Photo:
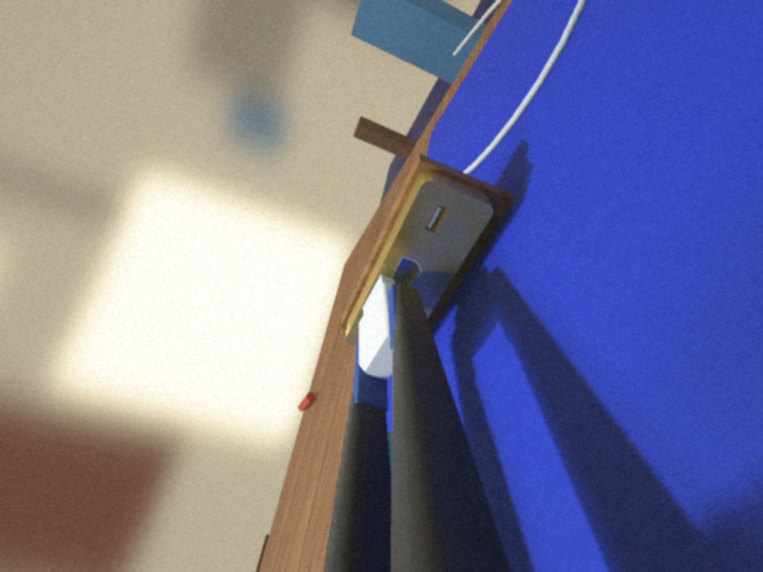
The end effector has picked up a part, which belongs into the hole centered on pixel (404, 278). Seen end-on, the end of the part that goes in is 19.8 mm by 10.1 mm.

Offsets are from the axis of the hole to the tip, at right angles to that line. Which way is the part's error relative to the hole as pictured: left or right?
Left
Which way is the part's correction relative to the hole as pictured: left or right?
Right
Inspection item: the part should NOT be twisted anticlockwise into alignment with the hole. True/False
False
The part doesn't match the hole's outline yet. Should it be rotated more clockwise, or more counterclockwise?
It should be rotated more counterclockwise.
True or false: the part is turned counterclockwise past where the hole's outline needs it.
False
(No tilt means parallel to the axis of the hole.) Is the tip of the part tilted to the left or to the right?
The tip is tilted to the left.
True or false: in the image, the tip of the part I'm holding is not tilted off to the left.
False
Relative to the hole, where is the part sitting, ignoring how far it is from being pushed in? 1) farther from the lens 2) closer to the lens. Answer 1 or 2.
1
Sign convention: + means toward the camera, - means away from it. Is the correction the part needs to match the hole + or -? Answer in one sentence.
The correction is +.
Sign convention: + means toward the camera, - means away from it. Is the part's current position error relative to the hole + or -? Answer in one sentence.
The error is -.
